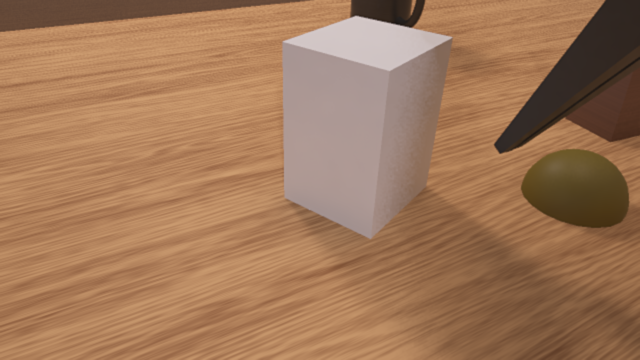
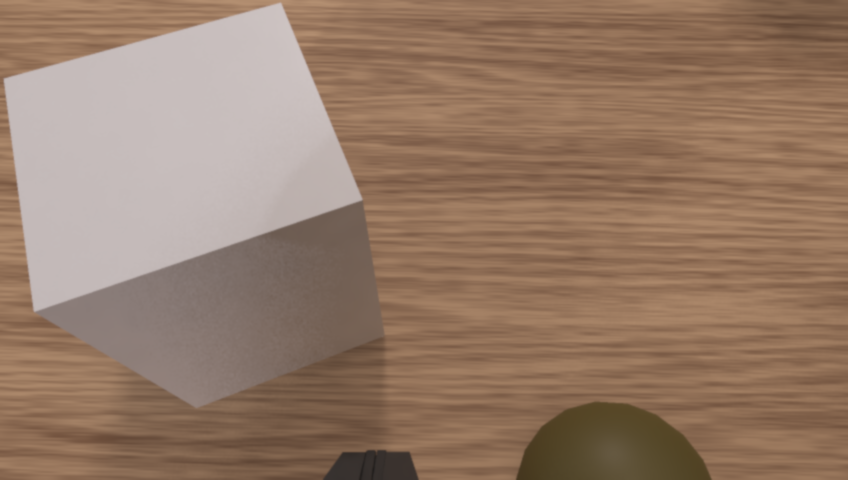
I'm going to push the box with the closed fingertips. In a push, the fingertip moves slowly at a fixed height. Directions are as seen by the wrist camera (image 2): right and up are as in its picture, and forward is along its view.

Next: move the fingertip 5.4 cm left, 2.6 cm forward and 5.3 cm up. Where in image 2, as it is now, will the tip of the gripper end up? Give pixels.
[194, 242]

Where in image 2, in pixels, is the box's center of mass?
[232, 233]

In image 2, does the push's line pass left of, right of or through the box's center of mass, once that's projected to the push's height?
Left of it

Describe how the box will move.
It slides, and turns clockwise by about 30° (seen from above).

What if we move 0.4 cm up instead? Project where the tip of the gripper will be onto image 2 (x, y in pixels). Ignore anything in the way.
[376, 444]

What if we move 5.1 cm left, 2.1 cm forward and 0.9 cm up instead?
[200, 400]

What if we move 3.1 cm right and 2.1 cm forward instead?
[494, 433]
